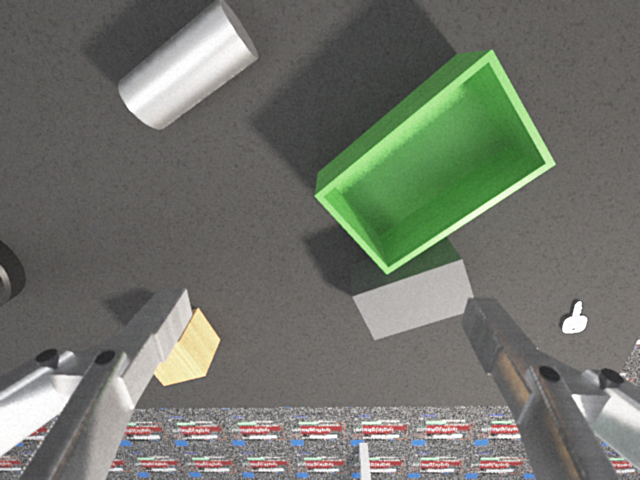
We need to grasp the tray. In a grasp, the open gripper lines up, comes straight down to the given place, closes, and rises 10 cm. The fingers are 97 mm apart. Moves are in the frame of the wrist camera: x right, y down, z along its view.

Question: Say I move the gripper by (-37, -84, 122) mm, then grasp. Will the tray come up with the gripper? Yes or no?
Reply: No

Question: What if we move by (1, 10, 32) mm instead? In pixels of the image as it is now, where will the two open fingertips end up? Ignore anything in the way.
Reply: (220, 310) and (435, 317)

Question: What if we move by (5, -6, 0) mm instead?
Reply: (202, 284) and (477, 292)

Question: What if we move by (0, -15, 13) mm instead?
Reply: (203, 258) and (448, 265)

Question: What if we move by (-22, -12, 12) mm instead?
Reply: (146, 266) and (393, 273)
